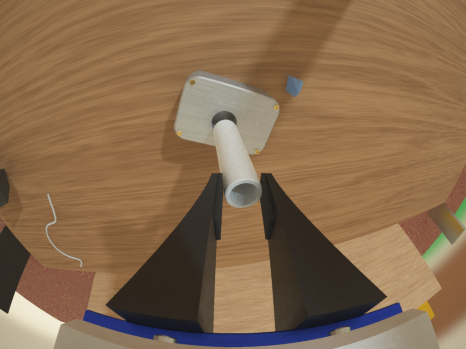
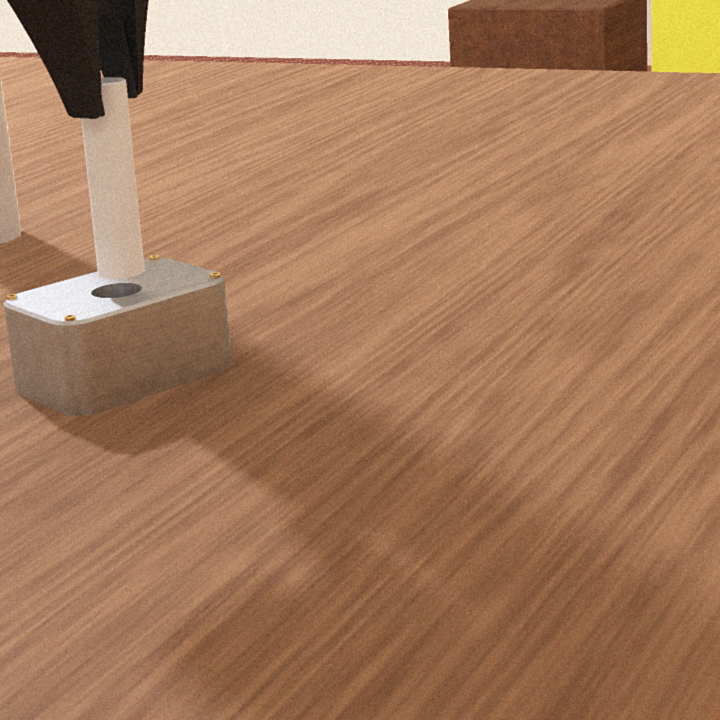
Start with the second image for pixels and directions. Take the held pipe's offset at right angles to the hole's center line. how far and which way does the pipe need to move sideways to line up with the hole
2.7 mm left
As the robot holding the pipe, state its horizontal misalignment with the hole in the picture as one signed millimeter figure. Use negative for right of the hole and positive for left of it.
-2.7 mm
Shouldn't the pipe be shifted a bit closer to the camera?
No
